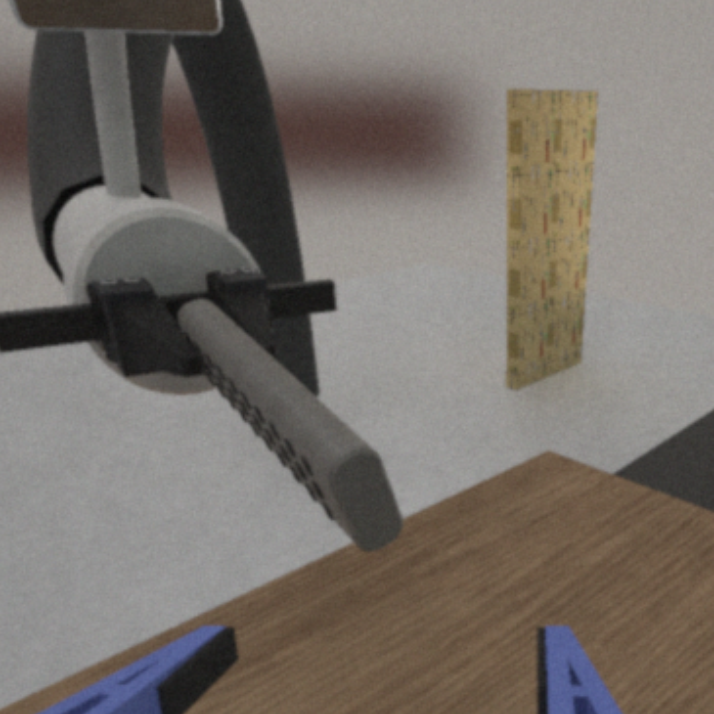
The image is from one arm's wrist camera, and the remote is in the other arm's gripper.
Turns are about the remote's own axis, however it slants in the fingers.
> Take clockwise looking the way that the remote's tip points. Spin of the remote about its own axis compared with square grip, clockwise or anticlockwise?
clockwise
